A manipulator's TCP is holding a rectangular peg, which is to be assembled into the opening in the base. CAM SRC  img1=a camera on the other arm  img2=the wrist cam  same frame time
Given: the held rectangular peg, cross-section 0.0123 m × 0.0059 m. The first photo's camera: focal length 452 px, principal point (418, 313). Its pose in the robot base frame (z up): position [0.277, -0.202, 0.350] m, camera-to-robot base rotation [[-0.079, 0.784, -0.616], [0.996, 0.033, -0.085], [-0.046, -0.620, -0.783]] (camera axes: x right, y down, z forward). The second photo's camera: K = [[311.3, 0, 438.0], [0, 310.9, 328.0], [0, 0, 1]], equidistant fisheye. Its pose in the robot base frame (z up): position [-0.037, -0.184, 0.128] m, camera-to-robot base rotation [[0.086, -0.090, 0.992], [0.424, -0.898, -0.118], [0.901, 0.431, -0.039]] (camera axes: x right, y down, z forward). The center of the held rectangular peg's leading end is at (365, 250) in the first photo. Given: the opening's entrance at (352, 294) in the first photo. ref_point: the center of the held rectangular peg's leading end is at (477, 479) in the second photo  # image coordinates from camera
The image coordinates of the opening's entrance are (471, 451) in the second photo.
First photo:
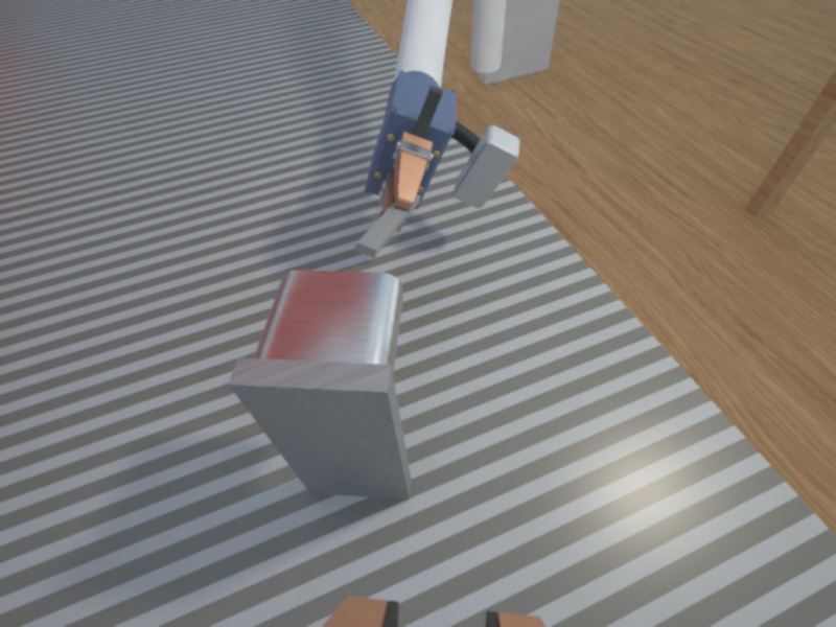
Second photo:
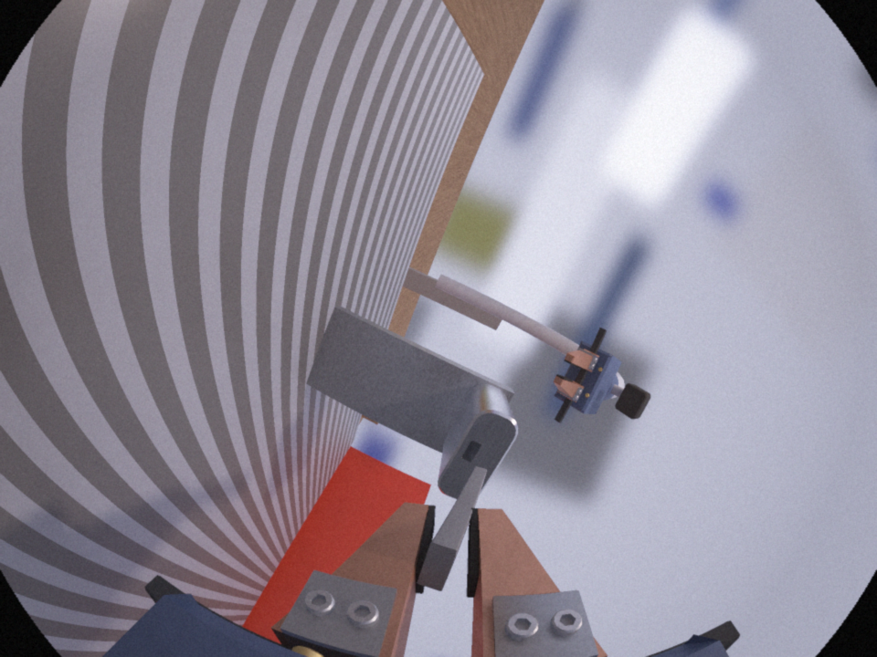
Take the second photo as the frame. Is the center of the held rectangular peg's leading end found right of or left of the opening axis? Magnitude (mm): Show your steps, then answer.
Tip at (477, 479), opening at (471, 451)
Gap along the axis ≈ 32.1 mm
Pushed straight in, it lands at (476, 449)
Its miss has a component of 4.8 px right
Scale that way ≈ 1.78 px/mm
Offset = 4.8 / 1.78 = 2.7 mm
Answer: 2.7 mm right

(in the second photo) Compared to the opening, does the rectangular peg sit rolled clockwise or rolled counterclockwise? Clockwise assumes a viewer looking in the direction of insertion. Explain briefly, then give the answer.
Across its tip, its midline runs from (471, 478) to (483, 481)
Matched to the opening, that would run from (472, 476) to (483, 482)
So it's rolled about 13° counterclockwise
Answer: counterclockwise

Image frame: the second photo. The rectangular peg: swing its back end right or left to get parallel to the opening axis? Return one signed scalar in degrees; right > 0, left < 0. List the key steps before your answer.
Tip at (477, 479)
50 mm back along its center line: (461, 516)
If it were straight, that would be at (480, 555)
The difference has a component of 18.5 px left
At about 3.11 px/mm, that's 18.5 / 3.11 = 5.9 mm
Its back end leans asin(5.9 / 50) = 7° that way, so its tip points right
Answer: 7

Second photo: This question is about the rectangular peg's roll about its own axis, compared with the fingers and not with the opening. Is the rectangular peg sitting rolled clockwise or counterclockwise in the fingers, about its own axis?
clockwise

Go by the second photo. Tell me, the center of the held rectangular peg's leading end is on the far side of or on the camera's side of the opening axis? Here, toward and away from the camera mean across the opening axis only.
camera's side

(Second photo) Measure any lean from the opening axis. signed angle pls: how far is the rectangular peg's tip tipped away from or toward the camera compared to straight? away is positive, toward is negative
+19°

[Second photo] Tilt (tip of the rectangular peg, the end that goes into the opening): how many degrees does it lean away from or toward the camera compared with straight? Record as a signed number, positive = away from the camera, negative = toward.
19°
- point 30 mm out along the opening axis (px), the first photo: (361, 255)
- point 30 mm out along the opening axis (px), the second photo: (472, 479)
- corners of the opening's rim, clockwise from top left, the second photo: (471, 440), (481, 444), (471, 462), (461, 458)
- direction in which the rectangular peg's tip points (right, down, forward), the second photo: [0.22, 0.23, 0.95]
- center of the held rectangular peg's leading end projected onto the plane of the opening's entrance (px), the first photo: (356, 292)

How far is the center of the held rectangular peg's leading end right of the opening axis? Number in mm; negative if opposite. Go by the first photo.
1.9

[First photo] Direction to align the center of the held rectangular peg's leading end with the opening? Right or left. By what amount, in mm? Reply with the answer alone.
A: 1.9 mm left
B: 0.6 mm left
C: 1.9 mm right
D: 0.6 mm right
A

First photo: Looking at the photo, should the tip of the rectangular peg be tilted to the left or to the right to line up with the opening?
To the right.

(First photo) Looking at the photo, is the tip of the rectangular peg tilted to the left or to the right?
To the left.
